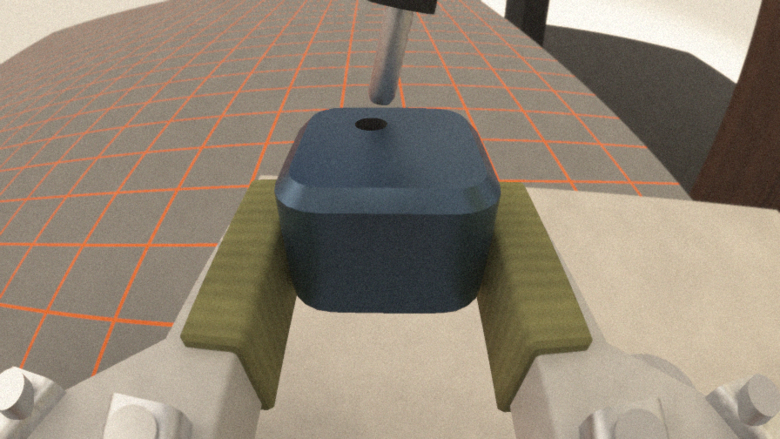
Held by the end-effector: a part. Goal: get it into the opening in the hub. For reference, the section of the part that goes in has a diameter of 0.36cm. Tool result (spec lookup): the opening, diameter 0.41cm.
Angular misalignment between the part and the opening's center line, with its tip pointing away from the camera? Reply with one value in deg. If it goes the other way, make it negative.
-2

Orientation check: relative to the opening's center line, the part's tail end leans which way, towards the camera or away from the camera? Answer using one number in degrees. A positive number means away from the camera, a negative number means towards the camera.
2

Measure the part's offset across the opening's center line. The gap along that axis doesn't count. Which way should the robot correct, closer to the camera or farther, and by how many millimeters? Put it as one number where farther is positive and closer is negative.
-3 mm

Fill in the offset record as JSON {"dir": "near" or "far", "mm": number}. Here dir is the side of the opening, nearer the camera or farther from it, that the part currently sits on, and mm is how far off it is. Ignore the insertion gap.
{"dir": "far", "mm": 3}

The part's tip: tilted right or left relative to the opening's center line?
Left

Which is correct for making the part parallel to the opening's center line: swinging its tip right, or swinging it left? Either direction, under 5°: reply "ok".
Right
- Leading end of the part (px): [379, 101]
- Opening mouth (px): [371, 124]
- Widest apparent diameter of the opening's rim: 32 px
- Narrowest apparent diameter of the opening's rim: 13 px
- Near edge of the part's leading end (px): [380, 105]
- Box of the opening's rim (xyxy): [354, 117, 387, 130]
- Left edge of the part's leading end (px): [370, 100]
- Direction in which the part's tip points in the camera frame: [-0.20, 0.80, 0.56]
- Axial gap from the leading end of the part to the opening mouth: 2 mm
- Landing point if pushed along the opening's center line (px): [379, 114]
